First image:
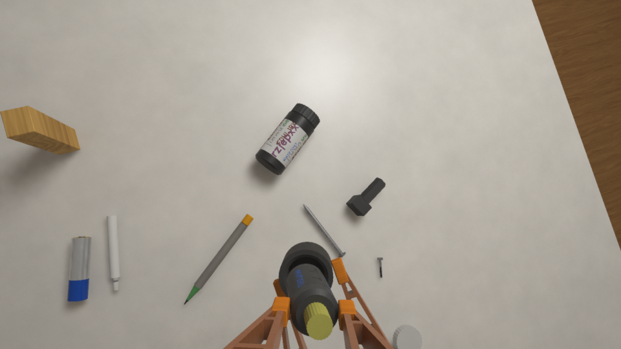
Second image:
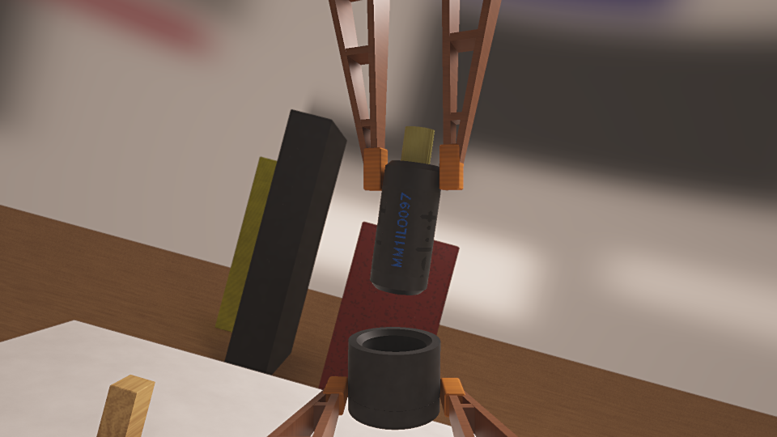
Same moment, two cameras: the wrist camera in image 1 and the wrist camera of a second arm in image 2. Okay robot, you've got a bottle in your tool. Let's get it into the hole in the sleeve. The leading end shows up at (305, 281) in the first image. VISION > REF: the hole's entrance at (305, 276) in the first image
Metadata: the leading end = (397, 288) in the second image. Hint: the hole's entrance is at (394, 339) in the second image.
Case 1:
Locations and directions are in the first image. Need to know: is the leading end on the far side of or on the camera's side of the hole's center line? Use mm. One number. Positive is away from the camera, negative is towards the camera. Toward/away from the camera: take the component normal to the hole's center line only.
-2.6
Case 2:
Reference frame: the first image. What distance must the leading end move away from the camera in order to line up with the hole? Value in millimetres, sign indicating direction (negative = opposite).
2.6
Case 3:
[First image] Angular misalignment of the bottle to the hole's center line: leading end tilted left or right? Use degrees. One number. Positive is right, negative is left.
-7.8
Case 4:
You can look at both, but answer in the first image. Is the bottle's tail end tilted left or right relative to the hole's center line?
right
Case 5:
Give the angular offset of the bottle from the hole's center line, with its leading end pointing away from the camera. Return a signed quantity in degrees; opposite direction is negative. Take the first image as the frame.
1.0
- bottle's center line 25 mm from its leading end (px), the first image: (310, 297)
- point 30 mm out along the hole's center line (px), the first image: (303, 294)
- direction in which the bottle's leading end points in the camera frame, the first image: [-0.11, 0.00, 0.99]
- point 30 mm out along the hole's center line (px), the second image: (394, 254)
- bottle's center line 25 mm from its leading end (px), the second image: (407, 219)
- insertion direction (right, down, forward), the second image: [-0.01, 1.00, 0.03]
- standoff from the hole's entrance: 17.4 mm
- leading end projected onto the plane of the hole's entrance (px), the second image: (397, 337)
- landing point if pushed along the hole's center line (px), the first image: (306, 272)
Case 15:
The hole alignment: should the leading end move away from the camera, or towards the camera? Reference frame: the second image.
towards
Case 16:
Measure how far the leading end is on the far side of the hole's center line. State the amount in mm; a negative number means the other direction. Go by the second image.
2.4
